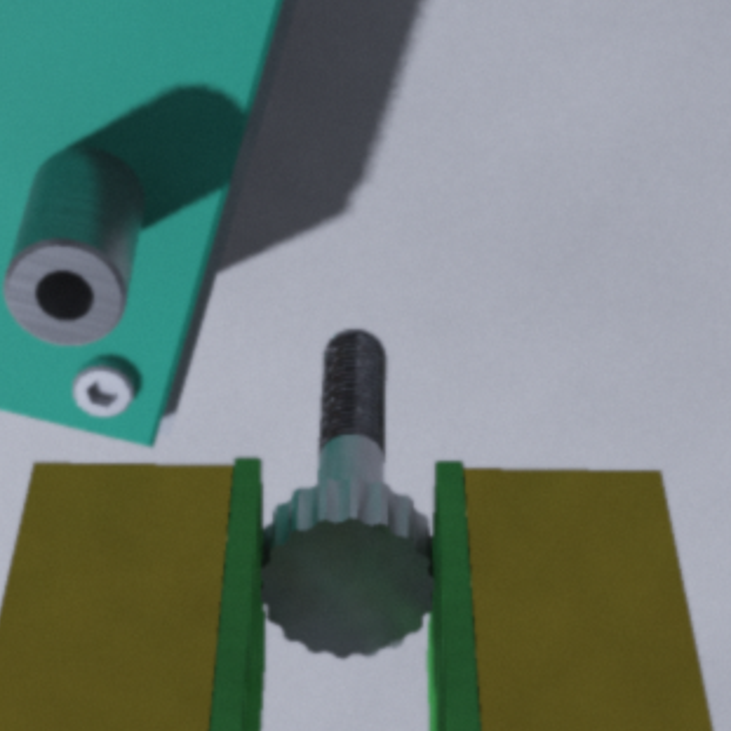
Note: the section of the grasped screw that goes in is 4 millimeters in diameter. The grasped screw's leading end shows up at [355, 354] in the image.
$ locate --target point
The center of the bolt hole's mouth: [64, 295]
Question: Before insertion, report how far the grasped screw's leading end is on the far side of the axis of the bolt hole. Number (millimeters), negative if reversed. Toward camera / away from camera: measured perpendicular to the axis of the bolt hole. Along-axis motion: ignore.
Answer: -11
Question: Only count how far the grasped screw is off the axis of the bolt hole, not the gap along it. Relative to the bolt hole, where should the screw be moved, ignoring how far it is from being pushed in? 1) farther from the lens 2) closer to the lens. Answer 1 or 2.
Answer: 1
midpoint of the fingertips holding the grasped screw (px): [347, 560]
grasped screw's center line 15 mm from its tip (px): [350, 490]
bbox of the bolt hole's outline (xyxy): [35, 270, 93, 321]
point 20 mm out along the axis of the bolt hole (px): [27, 449]
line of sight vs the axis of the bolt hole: 31°
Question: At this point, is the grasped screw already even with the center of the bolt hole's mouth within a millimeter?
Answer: no
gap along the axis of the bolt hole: 20 mm
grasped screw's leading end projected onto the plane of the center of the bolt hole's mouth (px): [357, 204]
